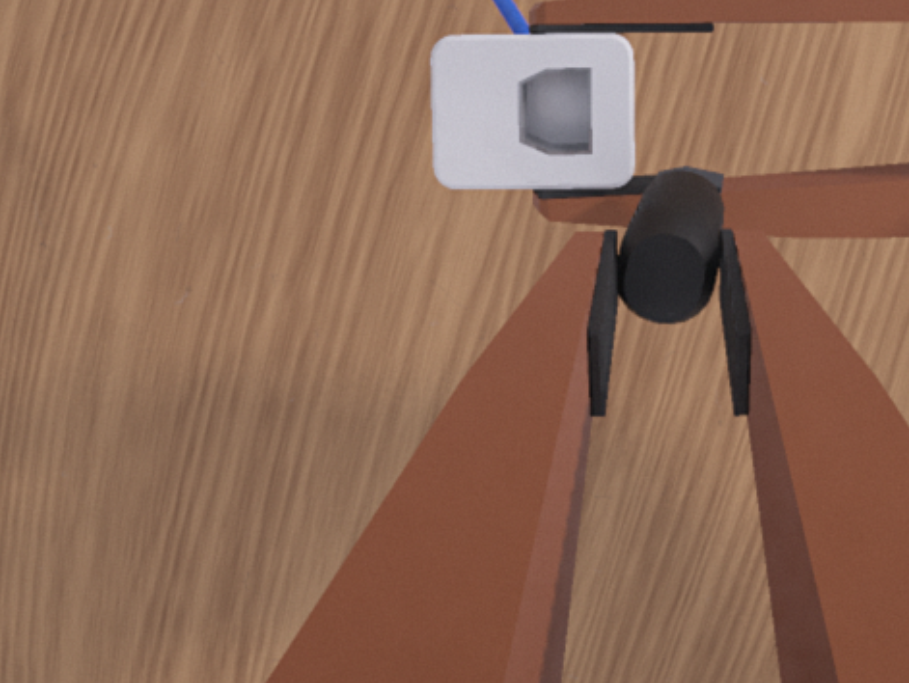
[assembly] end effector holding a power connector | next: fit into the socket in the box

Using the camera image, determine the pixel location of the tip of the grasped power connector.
[684, 203]

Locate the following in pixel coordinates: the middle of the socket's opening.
[555, 111]

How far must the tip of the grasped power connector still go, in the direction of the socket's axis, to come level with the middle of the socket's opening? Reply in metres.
Hard to tell from nearly end-on: about 0.0000 to 0.0140 m. A side view would help.

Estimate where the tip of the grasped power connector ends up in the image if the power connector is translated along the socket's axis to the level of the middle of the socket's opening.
[683, 202]

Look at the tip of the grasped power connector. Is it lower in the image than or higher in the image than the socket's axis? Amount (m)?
Lower, 0.0193 m

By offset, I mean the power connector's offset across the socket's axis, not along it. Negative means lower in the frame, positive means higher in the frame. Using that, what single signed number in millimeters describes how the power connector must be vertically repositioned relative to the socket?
+19.3 mm

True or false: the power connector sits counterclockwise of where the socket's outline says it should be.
False.

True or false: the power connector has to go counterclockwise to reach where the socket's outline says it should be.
True.

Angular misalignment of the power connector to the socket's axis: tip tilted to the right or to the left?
Right

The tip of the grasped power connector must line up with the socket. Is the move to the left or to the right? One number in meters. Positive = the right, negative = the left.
-0.0267

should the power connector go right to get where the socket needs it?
no

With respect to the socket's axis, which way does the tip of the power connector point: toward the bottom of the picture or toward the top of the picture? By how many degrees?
Up, 3°
